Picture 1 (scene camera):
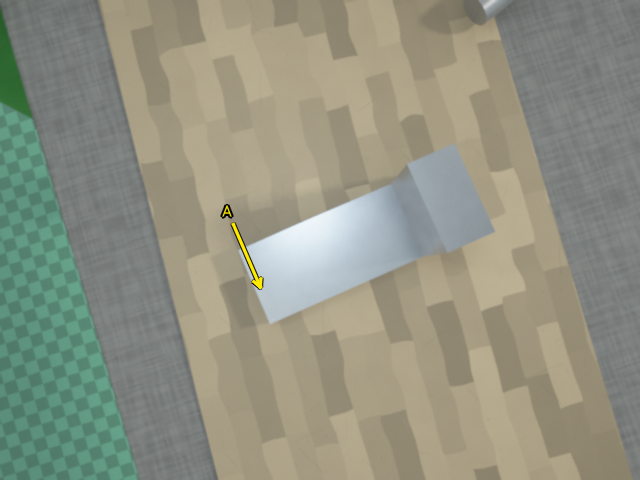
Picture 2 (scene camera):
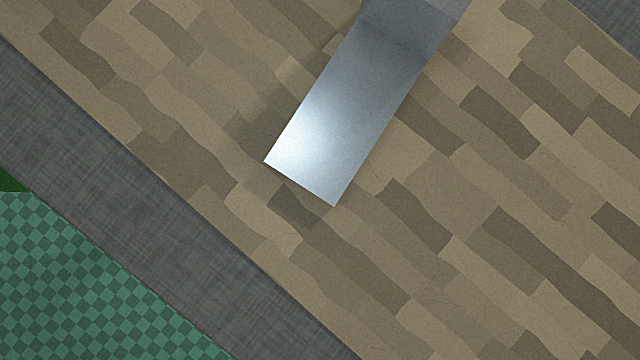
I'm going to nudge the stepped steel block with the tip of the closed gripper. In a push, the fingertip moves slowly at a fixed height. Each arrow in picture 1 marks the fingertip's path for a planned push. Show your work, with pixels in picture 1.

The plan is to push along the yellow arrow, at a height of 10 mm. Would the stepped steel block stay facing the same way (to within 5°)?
Center of mass: [390, 226]
Path: [233, 223] to [260, 287]
Looking along the push, its line passes 90 mm right of the center of mass.
Pushing on the right turns it counterclockwise.
Answer: No.
